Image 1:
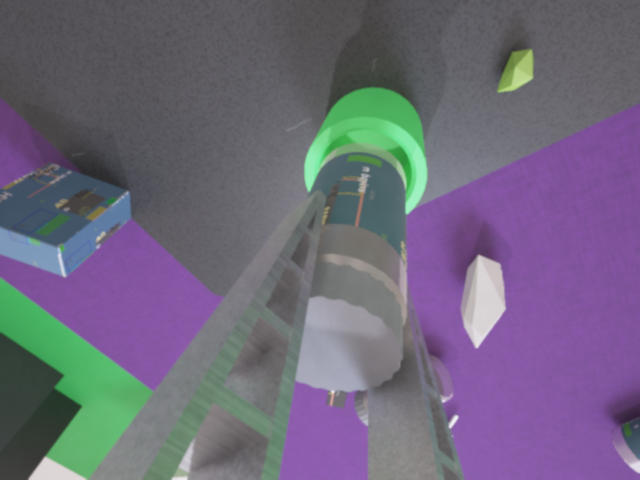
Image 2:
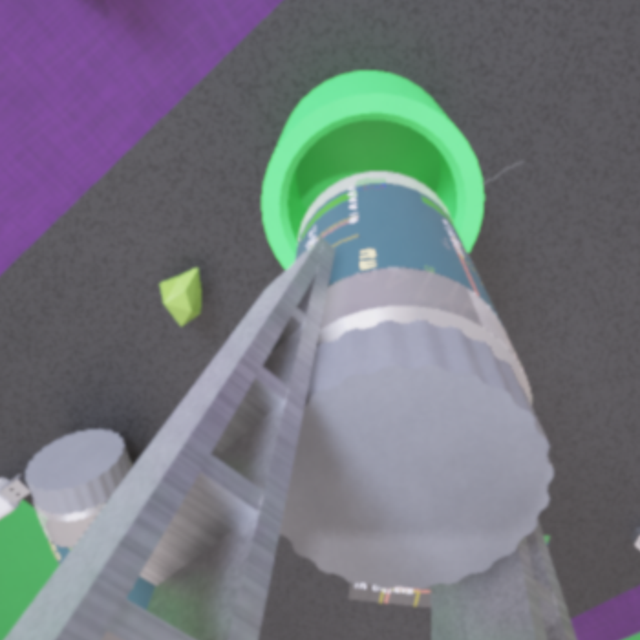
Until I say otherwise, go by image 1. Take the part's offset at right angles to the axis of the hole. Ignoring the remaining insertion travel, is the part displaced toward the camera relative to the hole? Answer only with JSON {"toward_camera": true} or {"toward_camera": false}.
{"toward_camera": true}
